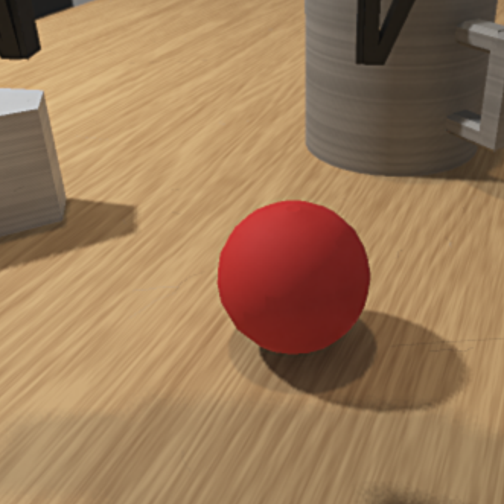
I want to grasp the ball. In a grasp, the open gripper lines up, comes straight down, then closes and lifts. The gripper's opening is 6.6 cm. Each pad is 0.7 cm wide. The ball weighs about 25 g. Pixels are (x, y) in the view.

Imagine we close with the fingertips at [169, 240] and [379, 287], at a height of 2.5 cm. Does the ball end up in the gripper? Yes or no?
Yes
